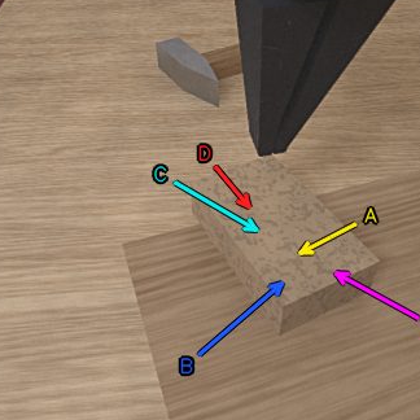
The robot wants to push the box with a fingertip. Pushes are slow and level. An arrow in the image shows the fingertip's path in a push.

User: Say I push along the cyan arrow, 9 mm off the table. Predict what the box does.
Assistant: It slides along with almost no turn.
